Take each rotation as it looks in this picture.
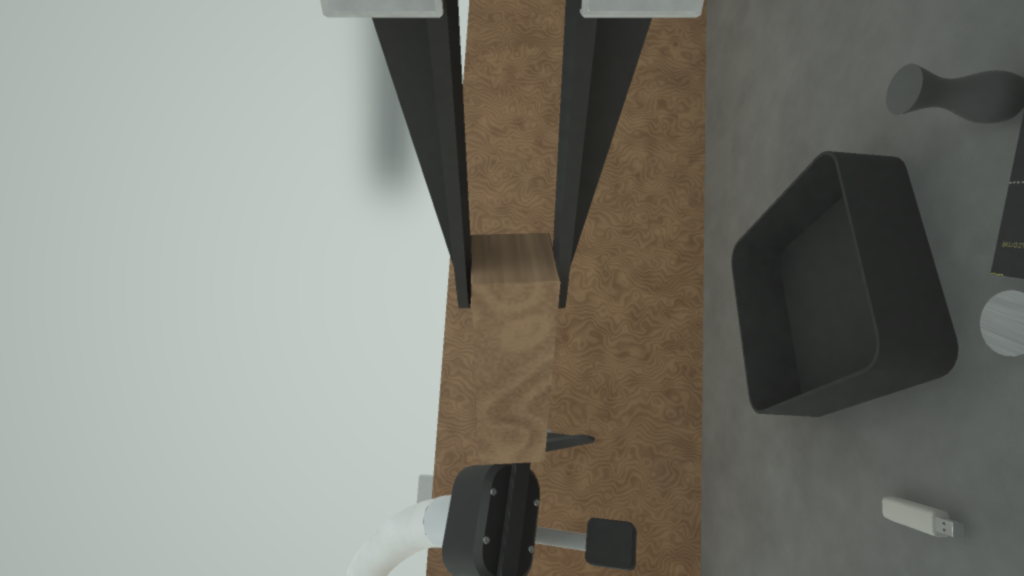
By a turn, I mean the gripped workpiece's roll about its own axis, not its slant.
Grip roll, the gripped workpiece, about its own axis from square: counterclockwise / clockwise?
Counterclockwise
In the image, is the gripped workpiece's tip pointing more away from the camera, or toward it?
Away
